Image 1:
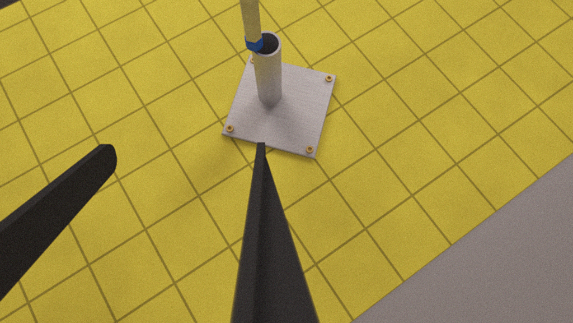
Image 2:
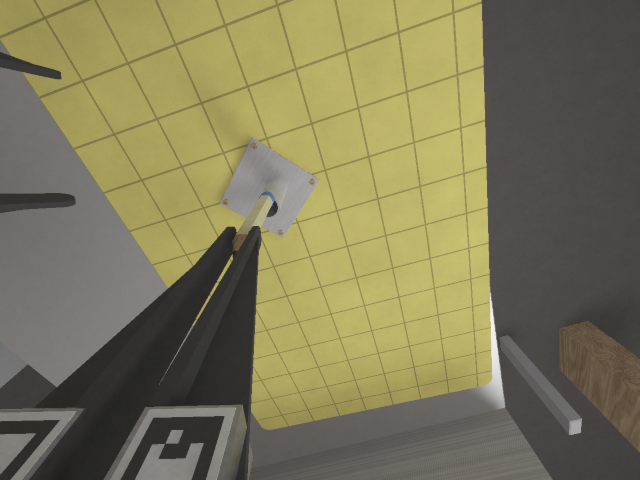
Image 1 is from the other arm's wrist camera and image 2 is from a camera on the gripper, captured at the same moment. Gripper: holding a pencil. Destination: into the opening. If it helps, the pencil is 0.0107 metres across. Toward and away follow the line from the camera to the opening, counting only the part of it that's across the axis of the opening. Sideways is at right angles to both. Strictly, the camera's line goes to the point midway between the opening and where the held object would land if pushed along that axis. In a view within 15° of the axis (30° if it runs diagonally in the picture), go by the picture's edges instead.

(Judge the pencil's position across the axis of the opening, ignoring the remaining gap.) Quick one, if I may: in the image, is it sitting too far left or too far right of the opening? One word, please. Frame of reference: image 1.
left
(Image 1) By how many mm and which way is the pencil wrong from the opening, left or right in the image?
7.2 mm left
